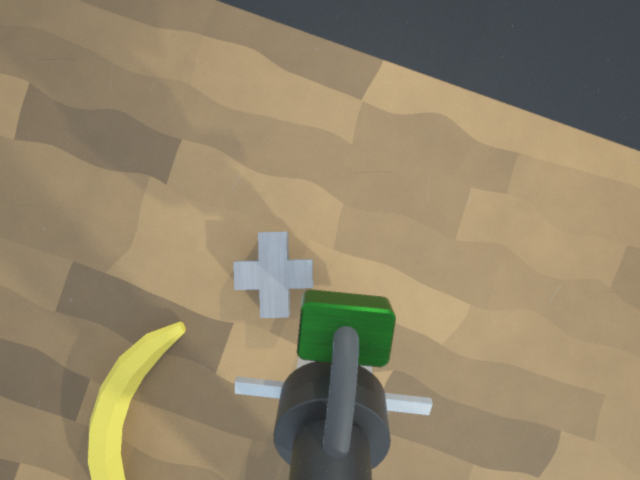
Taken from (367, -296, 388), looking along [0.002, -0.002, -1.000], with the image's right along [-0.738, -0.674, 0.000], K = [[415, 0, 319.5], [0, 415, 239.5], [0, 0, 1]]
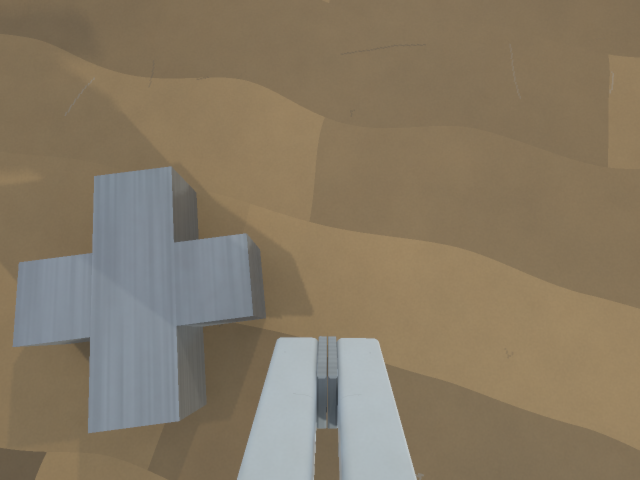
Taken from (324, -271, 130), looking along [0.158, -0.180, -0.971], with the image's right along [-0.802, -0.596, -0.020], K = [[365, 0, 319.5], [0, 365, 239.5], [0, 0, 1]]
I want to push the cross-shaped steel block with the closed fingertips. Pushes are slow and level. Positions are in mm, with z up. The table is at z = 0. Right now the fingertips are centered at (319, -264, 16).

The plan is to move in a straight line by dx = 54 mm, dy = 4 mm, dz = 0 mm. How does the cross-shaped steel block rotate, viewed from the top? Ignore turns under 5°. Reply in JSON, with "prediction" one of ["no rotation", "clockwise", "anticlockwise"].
{"prediction": "anticlockwise"}
